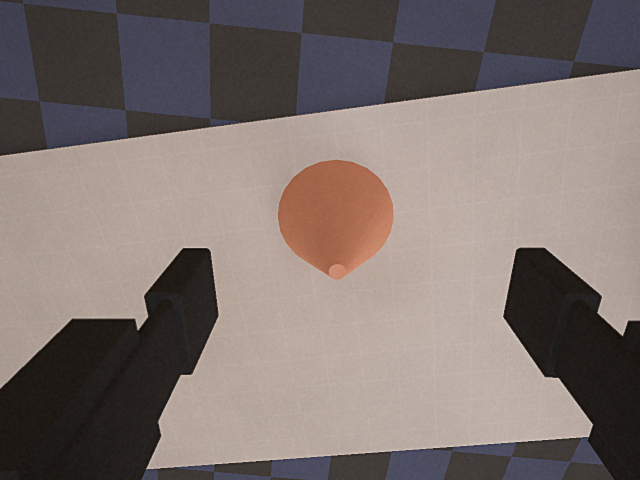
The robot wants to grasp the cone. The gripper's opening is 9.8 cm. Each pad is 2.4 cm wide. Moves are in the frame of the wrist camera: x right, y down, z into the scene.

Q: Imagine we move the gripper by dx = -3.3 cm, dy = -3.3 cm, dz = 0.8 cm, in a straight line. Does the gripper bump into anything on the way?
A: No
